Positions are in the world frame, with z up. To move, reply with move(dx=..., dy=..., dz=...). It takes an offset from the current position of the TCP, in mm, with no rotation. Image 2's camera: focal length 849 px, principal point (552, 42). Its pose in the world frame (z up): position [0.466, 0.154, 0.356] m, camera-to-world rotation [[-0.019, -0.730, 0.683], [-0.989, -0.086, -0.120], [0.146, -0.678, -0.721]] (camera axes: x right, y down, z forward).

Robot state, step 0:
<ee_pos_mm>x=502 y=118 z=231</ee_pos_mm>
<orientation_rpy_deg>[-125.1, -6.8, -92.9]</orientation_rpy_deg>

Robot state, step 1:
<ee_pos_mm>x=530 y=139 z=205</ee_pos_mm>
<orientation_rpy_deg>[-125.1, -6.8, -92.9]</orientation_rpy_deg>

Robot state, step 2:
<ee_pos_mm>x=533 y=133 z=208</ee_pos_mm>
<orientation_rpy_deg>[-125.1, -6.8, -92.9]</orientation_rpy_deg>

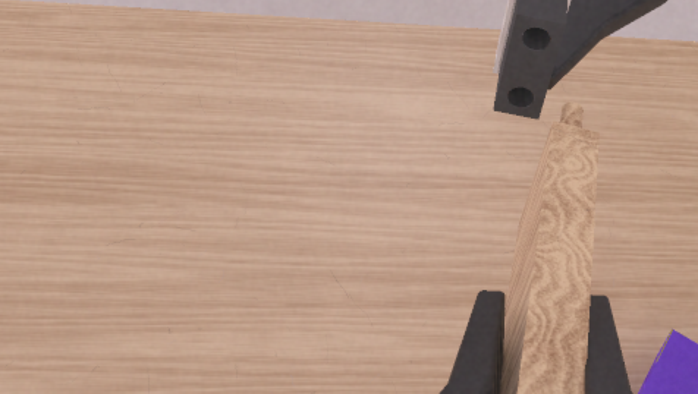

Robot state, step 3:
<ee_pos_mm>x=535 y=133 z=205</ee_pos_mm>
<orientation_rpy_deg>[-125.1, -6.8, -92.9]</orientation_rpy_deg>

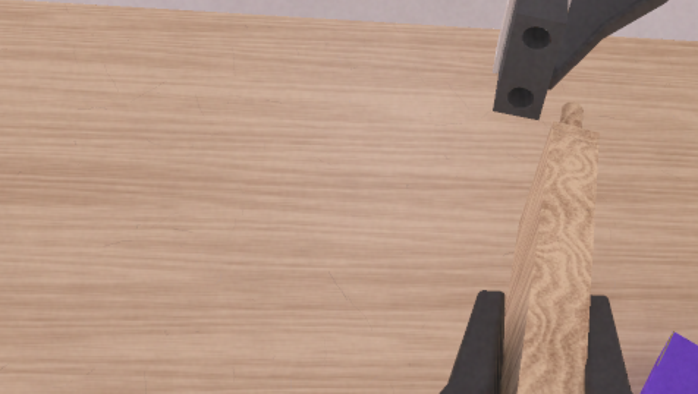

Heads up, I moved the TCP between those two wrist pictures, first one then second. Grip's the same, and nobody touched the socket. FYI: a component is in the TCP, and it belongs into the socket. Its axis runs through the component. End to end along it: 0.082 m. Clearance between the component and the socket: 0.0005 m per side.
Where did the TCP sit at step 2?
x=533 y=133 z=208

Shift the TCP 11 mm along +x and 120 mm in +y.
move(dx=11, dy=120, dz=0)
